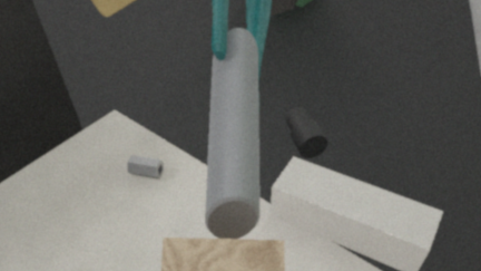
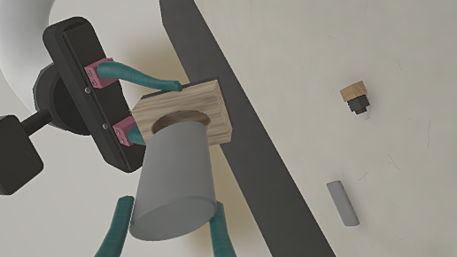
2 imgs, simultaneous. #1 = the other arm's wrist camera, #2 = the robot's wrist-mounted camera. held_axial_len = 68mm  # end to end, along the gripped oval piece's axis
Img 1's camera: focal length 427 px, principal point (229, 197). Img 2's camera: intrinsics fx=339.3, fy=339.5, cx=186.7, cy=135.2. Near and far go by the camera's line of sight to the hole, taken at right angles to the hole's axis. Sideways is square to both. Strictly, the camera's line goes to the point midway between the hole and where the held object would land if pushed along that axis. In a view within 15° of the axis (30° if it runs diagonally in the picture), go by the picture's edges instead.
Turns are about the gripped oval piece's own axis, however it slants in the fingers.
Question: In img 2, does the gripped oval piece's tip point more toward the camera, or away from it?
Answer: Away
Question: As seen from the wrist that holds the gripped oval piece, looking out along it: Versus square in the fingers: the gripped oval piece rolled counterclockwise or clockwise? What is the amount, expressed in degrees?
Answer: Counterclockwise, 27°
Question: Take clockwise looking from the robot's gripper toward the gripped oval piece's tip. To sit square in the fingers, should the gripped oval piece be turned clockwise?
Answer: Yes
